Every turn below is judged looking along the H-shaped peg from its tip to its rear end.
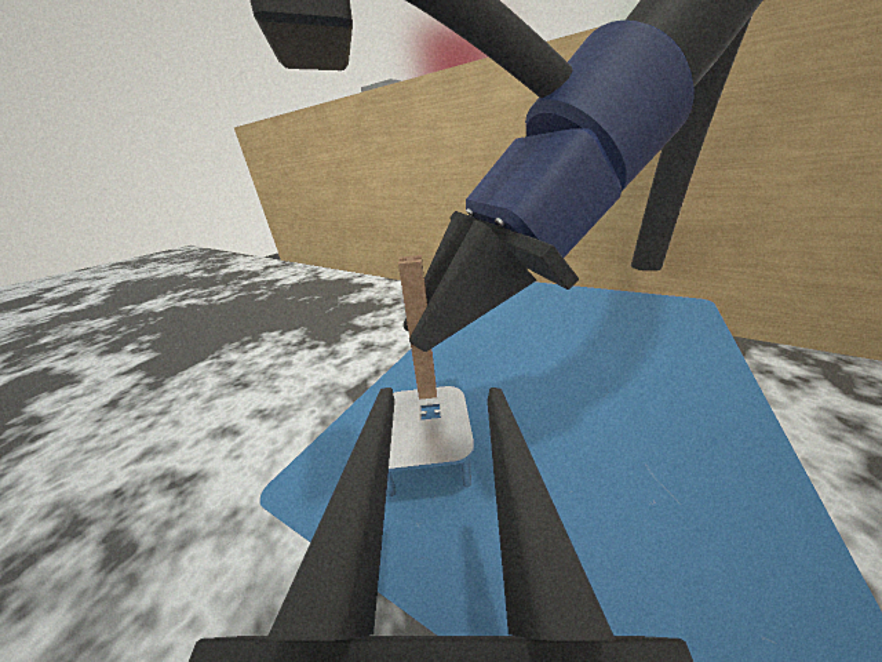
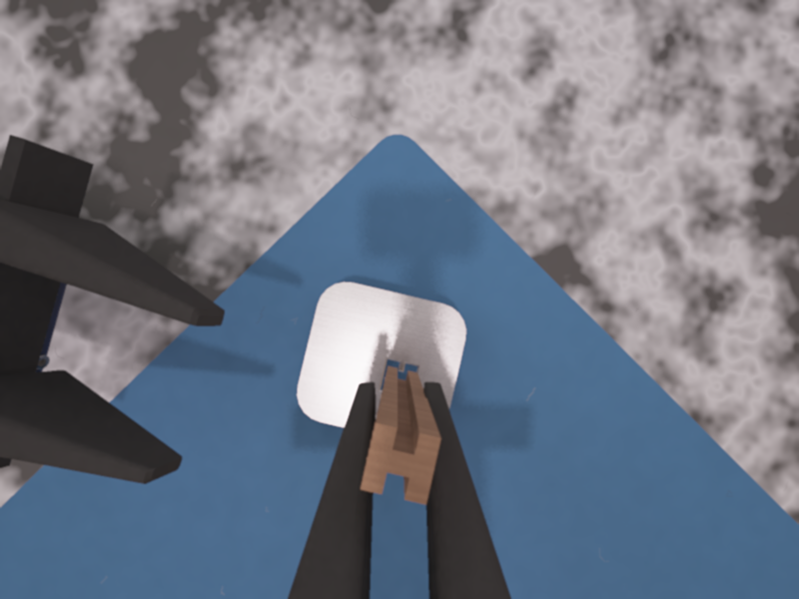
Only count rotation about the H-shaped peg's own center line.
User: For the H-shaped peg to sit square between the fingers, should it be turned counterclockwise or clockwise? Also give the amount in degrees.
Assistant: clockwise, 13°
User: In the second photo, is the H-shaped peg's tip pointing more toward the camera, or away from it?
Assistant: away
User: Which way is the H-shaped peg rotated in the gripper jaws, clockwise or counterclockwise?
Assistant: counterclockwise
